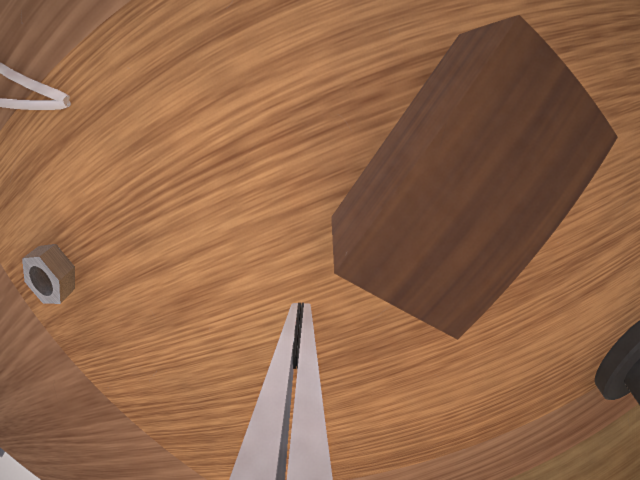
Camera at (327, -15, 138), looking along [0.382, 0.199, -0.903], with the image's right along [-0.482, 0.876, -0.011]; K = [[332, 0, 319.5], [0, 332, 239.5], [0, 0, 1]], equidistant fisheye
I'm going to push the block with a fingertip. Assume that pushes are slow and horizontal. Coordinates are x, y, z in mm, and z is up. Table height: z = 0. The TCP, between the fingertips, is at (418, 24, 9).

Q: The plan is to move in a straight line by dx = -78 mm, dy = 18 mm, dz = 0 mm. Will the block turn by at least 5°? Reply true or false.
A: false

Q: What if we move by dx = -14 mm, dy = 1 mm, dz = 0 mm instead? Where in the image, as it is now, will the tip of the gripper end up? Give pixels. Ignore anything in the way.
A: (316, 288)

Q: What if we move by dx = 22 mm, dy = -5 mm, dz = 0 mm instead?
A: (274, 332)

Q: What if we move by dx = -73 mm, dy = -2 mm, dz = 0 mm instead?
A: (380, 175)

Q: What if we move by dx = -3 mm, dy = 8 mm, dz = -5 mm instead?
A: (318, 304)
